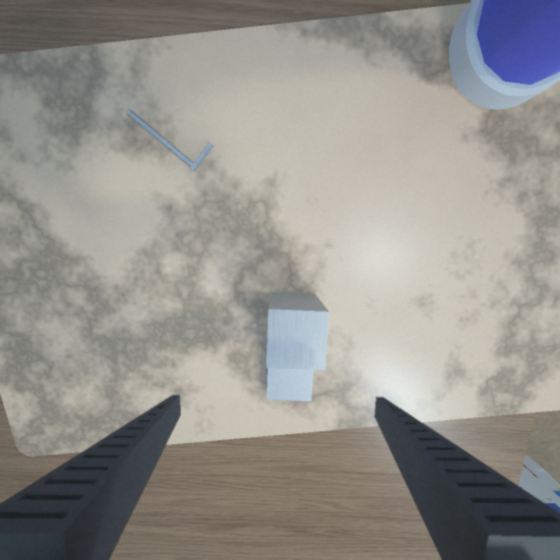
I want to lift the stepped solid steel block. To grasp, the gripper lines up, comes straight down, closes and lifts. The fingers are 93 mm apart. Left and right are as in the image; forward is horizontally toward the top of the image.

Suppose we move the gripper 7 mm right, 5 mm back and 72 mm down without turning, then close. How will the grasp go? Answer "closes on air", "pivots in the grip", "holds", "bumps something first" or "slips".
holds
